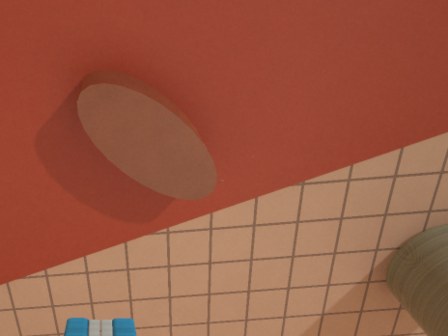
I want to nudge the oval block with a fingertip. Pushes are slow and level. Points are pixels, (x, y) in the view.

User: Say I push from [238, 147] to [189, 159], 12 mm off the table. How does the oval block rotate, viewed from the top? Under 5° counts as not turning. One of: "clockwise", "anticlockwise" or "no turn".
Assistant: clockwise
